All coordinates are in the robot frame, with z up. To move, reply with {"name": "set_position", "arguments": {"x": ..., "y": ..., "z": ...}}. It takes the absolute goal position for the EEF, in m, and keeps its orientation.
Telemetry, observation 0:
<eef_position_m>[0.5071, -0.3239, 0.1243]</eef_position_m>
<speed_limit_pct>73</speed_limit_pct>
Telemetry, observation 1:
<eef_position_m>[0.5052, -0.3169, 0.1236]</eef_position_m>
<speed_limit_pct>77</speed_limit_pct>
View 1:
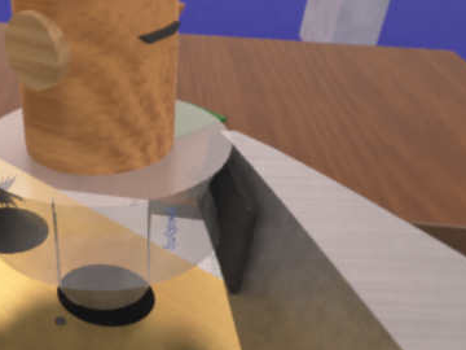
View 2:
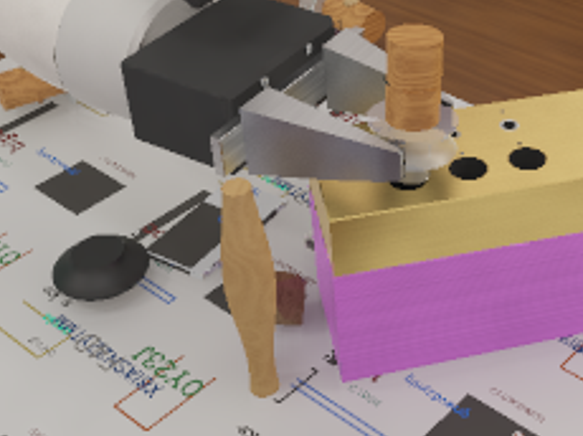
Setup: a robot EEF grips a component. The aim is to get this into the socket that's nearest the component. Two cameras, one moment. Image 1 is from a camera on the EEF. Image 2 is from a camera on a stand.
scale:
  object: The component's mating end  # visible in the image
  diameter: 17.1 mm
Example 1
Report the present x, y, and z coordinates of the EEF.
[0.5052, -0.3169, 0.1236]
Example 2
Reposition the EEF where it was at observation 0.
{"name": "set_position", "arguments": {"x": 0.5071, "y": -0.3239, "z": 0.1243}}
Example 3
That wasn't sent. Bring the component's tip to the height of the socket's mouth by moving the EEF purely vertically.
{"name": "set_position", "arguments": {"x": 0.5052, "y": -0.3169, "z": 0.1215}}
